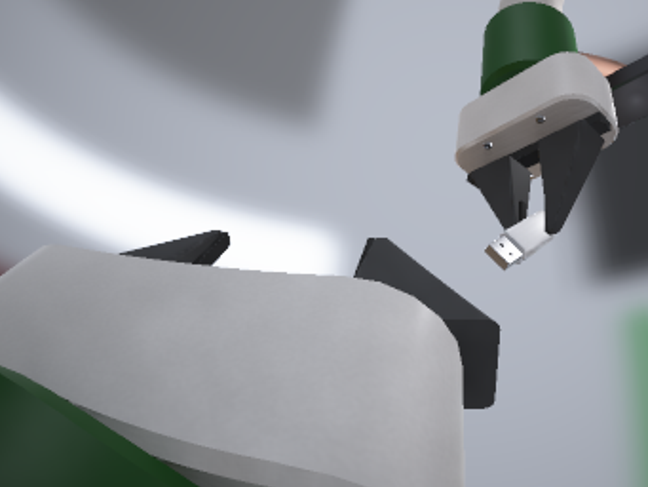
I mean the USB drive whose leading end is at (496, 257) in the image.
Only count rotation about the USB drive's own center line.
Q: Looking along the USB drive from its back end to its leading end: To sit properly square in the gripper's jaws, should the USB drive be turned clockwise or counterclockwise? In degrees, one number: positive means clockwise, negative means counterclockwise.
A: -28.5

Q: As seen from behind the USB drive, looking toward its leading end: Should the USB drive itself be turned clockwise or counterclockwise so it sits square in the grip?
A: Counterclockwise

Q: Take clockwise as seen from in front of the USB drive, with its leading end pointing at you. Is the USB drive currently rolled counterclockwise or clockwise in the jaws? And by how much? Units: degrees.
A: Counterclockwise, 28.5 degrees

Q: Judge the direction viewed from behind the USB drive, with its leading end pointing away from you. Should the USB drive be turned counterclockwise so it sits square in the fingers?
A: Yes
